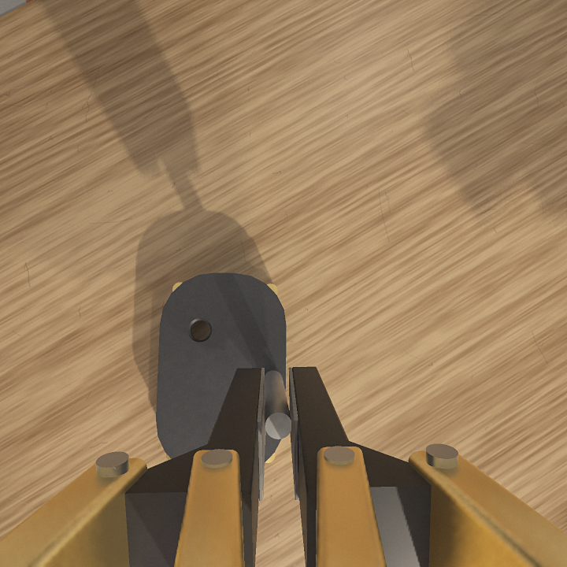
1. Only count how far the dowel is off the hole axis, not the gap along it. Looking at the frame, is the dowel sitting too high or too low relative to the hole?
Too low
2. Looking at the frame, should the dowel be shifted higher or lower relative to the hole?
Higher
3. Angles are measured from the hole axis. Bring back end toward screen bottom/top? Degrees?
Toward screen top, 7°
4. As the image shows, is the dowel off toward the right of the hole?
Yes
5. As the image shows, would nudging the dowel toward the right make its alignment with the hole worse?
Yes
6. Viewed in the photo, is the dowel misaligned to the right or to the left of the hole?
Right
